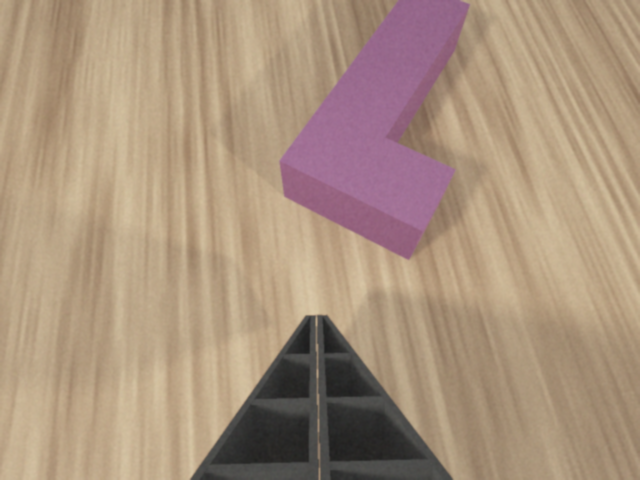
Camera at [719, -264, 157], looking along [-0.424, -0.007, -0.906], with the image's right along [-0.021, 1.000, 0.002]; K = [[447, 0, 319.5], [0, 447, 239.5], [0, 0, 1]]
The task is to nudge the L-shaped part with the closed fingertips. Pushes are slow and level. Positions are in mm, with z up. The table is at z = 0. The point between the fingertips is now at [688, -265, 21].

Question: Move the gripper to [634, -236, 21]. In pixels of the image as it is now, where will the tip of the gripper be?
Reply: [403, 187]

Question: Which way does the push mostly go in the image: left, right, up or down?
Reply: up

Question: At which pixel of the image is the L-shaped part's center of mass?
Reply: [383, 116]

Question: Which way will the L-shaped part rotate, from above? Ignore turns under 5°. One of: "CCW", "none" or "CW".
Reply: CCW

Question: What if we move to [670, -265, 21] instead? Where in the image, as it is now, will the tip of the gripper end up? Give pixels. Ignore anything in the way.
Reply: [318, 282]

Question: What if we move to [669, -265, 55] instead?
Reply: [318, 230]

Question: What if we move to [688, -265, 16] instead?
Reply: [316, 341]
